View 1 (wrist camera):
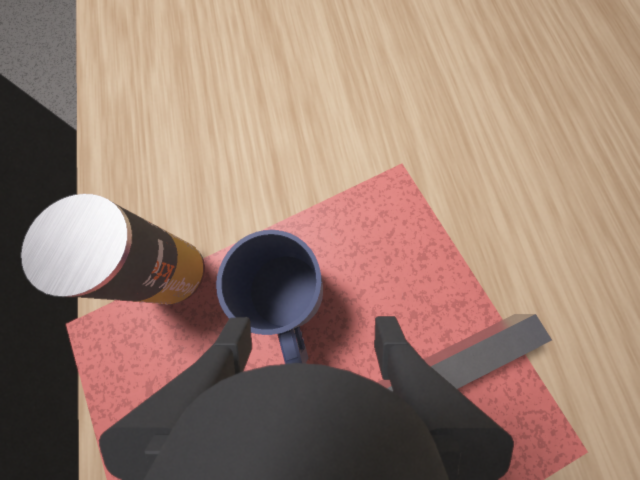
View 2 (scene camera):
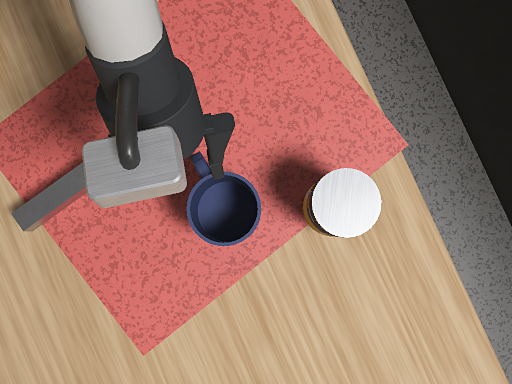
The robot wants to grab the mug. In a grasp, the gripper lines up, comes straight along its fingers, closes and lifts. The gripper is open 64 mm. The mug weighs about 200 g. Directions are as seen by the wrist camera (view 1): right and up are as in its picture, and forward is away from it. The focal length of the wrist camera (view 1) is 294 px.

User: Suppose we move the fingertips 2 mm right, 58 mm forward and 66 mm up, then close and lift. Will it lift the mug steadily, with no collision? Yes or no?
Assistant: No

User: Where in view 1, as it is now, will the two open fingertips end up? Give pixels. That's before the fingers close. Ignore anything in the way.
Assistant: (272, 216) and (361, 215)
